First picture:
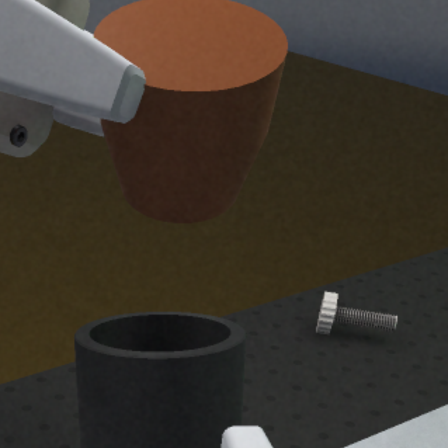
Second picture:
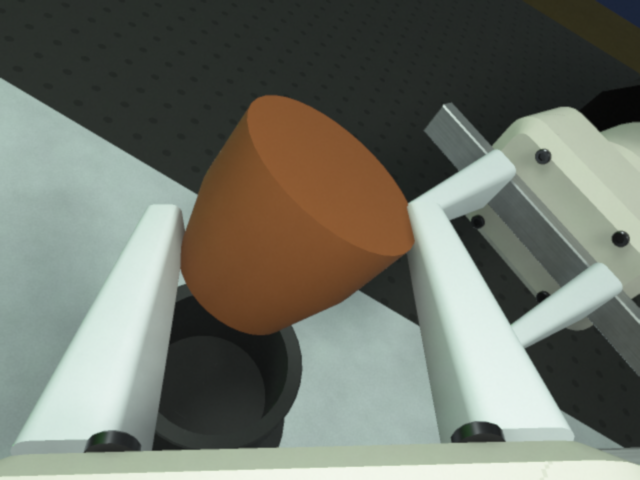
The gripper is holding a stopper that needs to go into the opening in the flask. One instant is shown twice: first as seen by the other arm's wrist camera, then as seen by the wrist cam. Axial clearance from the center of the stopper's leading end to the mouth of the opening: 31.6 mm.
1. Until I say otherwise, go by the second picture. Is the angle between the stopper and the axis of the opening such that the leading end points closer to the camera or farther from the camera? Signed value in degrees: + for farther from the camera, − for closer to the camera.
-24

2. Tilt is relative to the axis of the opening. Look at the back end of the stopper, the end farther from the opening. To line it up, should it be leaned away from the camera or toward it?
Toward it

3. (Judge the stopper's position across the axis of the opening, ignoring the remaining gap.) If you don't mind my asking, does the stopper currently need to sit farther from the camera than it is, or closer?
closer

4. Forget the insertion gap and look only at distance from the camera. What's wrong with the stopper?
Too far from the camera.

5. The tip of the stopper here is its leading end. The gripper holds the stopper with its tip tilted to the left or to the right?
The tip is tilted to the left.
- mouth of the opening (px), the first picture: (159, 331)
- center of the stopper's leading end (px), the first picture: (180, 186)
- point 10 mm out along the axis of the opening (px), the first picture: (159, 288)
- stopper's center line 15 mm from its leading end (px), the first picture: (184, 117)
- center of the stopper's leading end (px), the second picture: (238, 278)
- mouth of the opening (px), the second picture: (216, 359)
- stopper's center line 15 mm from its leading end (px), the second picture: (285, 227)
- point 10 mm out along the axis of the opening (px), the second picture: (221, 344)
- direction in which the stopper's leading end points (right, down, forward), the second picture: [-0.61, 0.62, 0.49]
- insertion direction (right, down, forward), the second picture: [-0.25, 0.48, 0.84]
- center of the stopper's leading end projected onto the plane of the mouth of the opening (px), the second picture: (218, 338)
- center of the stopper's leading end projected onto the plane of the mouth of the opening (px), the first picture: (178, 334)
